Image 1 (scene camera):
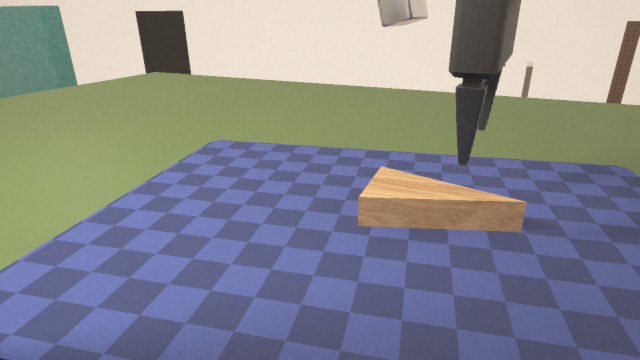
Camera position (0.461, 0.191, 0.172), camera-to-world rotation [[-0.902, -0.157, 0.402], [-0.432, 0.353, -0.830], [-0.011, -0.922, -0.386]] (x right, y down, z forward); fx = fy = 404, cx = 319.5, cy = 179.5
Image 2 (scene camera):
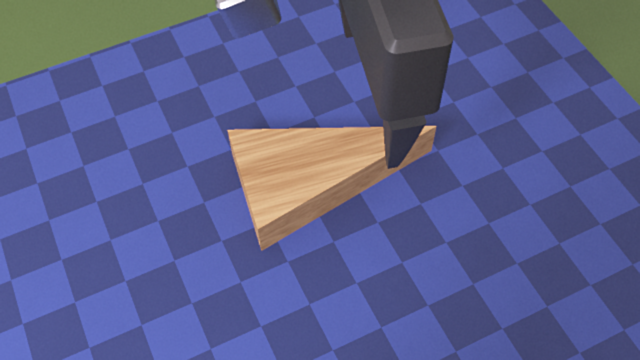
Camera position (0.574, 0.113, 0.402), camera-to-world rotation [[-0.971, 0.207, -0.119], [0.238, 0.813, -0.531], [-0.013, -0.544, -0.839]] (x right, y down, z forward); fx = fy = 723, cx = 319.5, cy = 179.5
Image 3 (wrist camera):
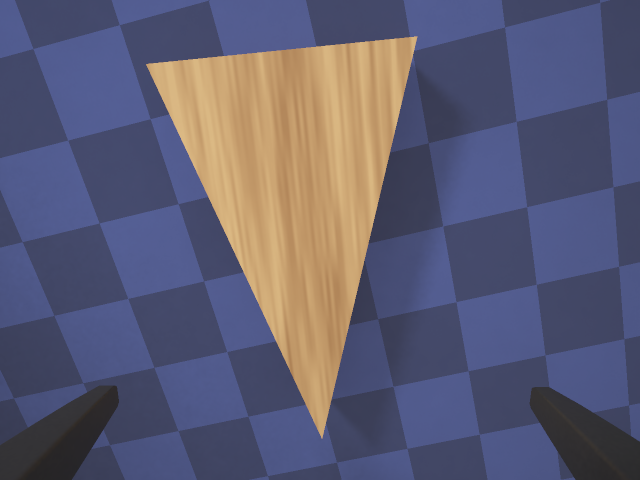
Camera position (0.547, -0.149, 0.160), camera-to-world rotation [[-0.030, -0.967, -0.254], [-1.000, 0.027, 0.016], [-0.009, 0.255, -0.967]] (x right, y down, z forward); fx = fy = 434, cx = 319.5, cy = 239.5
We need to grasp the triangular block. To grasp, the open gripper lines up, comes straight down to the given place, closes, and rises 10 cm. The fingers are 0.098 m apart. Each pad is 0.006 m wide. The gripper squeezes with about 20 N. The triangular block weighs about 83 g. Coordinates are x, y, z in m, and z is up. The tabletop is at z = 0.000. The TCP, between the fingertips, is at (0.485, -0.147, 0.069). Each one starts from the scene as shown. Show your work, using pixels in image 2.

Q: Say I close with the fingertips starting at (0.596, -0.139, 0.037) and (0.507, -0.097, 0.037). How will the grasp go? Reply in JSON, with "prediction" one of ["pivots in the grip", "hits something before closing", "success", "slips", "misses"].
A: Open fingertips: (194, 177) and (354, 204)
Their height above the table: 0.037 m
Way in: clear.
Between the pads: nothing. They close 0.009 m short of it.
Answer: {"prediction": "misses"}

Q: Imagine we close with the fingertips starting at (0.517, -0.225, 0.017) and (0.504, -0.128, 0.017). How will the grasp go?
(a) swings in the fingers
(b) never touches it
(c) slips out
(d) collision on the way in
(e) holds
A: Open fingertips: (291, 70) and (345, 177)
Their height above the table: 0.017 m
Way in: a finger hits the triangular block at (349, 167).
Answer: d

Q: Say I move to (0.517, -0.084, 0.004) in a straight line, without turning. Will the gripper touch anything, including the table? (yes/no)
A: Path of the gripper's tip: (369, 96) to (342, 252)
Height above the table: 0.069 m to 0.004 m
After 0.062 m, a finger hits the triangular block at (330, 135).
Answer: yes

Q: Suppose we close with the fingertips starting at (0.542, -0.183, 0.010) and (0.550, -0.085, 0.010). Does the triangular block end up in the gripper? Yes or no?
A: Open fingertips: (269, 129) and (289, 257)
Their height above the table: 0.010 m
Way in: clear.
The fingers overlap it by 0.018 m from their tips.
Width at the pads: 0.067 m
Once gripped, the pads press on it about 15° from head-on.
Weight: about 83 g
Center of mass: (309, 171), 0.021 m horizontally from the middle of where it's gripped
The pads can hold that.
Answer: Yes

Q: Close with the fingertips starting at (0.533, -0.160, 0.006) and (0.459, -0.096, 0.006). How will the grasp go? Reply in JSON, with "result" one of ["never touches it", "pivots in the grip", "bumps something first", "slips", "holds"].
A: Open fingertips: (290, 157) and (427, 213)
Their height above the table: 0.006 m
Way in: a finger hits the triangular block at (287, 140).
Answer: {"result": "bumps something first"}

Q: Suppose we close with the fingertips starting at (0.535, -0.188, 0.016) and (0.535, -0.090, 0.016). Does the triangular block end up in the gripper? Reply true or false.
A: Open fingertips: (278, 116) and (311, 240)
Their height above the table: 0.016 m
Way in: clear.
The fingers overlap it by 0.012 m from their tips.
Width at the pads: 0.059 m
Once gripped, the pads press on it about 15° from head-on.
Weight: about 83 g
Center of mass: (309, 171), 0.010 m horizontally from the middle of where it's gripped
The pads can hold that.
Answer: true
